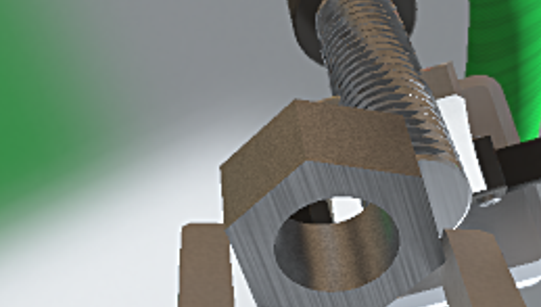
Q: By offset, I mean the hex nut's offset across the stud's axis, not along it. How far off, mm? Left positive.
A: 12 mm
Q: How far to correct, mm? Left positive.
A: -12 mm
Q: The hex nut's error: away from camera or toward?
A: Toward the camera.
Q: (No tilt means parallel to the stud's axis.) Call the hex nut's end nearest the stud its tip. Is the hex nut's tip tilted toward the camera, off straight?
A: Yes.
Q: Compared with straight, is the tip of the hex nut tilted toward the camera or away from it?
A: The tip is tilted 5.0° toward the camera.
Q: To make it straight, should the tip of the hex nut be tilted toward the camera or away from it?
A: The tip should be tilted 5.0° away from the camera.
